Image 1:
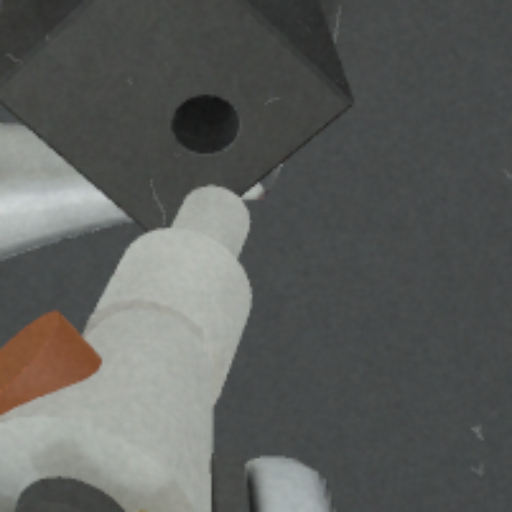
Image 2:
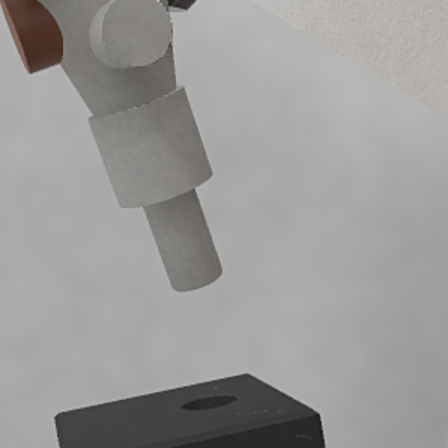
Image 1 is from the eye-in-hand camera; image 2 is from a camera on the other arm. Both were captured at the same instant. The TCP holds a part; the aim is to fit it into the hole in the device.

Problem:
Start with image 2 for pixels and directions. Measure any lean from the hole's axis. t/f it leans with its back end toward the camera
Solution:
true
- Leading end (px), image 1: x=216, y=215
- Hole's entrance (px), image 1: x=206, y=125
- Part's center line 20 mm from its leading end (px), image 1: x=161, y=339
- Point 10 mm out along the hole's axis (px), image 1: x=212, y=174
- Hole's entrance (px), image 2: x=209, y=401
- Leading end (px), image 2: x=197, y=280
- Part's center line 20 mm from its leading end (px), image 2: x=144, y=128
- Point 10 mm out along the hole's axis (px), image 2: x=195, y=322
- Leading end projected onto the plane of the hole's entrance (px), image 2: x=218, y=401
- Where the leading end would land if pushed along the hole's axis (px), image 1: x=206, y=136
